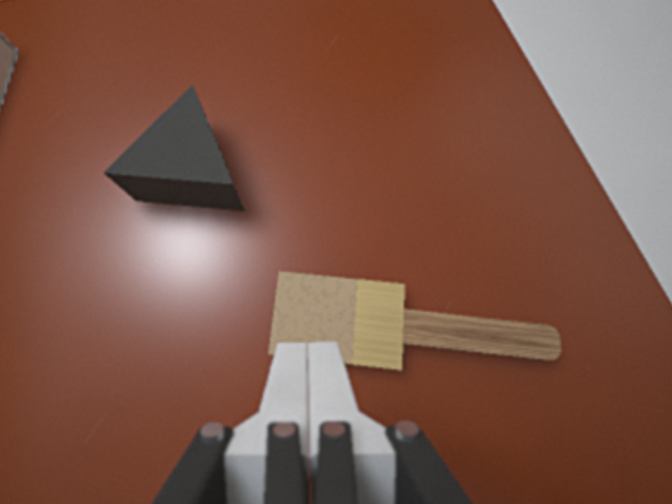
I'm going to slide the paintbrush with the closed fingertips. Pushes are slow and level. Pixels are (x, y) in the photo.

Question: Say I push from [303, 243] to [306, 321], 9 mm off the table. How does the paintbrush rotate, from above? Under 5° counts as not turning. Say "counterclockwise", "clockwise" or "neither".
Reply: counterclockwise
